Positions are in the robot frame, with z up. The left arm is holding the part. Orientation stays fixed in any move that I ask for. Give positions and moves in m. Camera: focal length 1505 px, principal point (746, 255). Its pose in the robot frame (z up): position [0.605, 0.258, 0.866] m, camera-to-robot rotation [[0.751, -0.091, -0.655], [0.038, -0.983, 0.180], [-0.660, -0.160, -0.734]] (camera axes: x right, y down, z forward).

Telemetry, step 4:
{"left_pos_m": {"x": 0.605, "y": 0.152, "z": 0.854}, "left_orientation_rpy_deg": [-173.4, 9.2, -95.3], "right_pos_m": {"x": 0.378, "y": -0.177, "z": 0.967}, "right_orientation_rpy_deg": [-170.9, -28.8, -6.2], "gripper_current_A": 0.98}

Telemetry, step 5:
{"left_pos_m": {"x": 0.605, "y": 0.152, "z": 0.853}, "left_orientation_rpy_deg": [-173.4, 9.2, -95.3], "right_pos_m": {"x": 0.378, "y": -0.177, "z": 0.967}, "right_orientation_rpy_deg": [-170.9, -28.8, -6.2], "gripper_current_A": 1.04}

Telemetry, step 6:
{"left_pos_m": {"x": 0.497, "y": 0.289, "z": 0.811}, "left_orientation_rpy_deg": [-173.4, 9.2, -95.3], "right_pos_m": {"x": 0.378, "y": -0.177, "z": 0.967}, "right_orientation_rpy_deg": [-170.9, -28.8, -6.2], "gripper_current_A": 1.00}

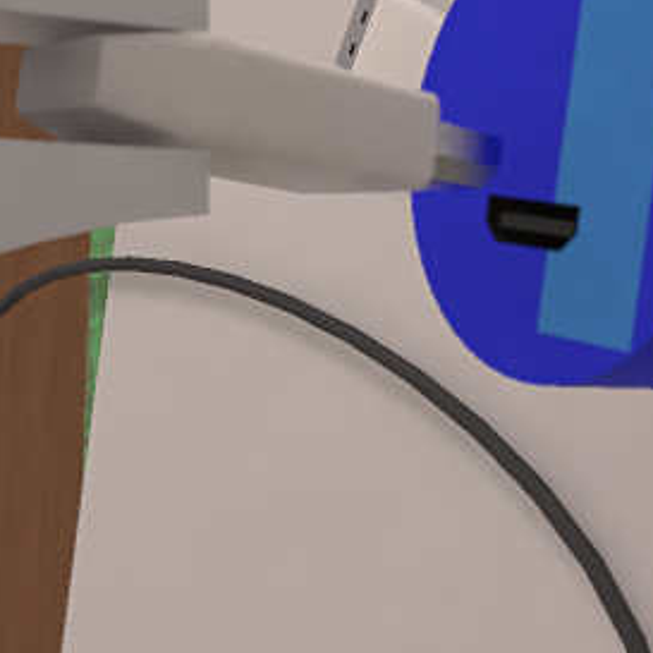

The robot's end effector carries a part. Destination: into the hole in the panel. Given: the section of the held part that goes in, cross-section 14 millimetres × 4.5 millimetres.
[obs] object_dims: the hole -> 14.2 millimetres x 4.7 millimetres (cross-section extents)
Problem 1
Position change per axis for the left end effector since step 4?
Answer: {"x": -0.108, "y": 0.137, "z": -0.043}

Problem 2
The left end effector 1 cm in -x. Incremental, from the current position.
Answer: {"x": -0.010, "y": 0.000, "z": 0.000}

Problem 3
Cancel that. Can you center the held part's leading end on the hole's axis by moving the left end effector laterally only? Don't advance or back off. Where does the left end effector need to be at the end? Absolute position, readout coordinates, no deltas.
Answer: {"x": 0.494, "y": 0.285, "z": 0.811}
